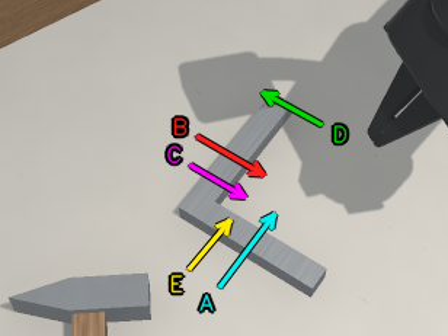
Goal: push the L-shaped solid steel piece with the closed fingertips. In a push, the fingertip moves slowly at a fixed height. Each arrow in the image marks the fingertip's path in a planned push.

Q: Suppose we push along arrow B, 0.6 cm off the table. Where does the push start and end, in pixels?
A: From [197, 136] to [262, 174]

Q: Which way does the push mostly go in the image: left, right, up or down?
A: right

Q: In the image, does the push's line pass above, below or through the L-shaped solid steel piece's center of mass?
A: Above it

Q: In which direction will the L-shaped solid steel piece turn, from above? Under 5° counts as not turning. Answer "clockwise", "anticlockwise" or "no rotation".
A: clockwise
